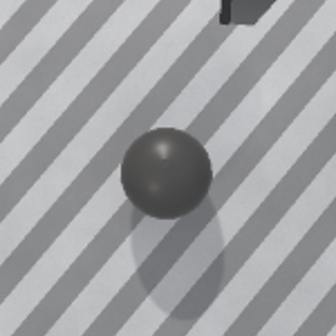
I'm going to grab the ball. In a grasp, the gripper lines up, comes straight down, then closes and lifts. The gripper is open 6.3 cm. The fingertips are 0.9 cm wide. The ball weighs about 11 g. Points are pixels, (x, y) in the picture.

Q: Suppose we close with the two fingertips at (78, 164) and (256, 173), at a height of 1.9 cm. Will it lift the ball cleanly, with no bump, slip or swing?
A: Yes
